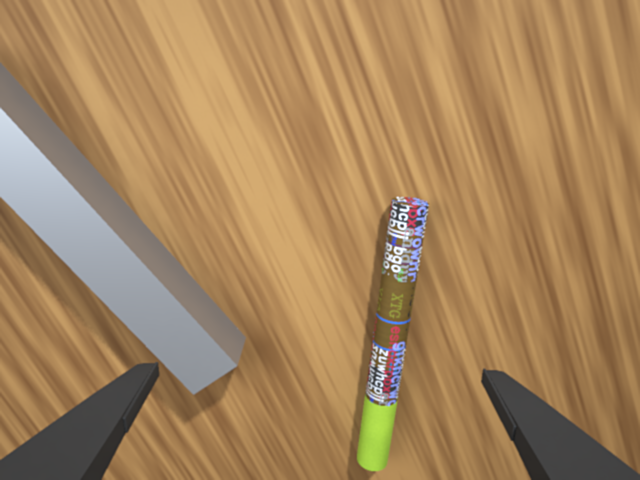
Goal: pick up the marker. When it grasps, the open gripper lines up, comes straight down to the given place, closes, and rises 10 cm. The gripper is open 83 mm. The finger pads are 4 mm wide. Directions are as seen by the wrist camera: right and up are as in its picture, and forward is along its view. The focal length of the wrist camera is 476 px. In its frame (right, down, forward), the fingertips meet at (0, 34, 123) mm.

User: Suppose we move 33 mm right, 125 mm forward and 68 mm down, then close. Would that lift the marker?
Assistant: Yes
